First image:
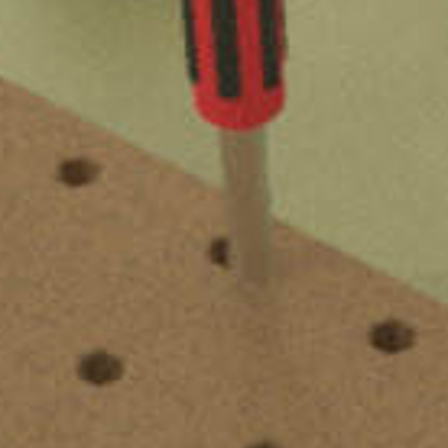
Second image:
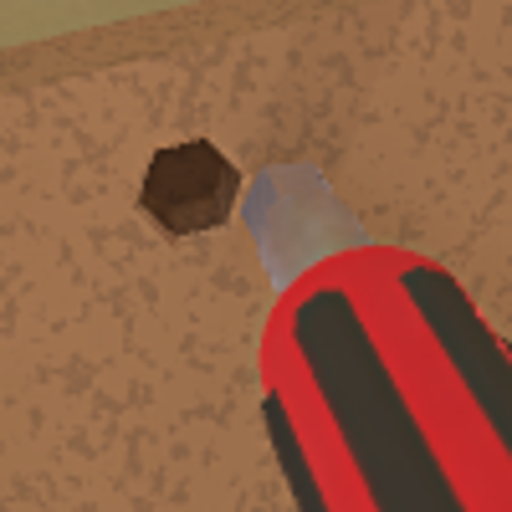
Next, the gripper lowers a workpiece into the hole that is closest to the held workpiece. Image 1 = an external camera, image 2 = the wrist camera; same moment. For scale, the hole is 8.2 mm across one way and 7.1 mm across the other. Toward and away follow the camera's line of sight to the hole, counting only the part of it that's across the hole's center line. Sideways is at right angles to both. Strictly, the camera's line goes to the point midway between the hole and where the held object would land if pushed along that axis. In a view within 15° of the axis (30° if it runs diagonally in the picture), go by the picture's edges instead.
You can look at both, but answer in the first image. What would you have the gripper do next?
Turn the workpiece 9° counterclockwise, as seen from its tail end. Move the workpiece 4 mm left and 6 mm away from the camera. Then guide it straight in.
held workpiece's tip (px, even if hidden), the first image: [252, 264]
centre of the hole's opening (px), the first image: [229, 249]
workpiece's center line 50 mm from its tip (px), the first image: [235, 38]
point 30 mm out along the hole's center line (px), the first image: [219, 118]
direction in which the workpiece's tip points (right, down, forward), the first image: [0.08, 0.76, 0.65]
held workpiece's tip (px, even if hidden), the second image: [289, 204]
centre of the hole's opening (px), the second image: [191, 190]
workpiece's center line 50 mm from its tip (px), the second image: [408, 420]
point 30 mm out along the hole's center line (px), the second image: [241, 305]
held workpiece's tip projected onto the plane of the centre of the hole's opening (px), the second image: [285, 196]
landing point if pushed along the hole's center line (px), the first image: [252, 274]
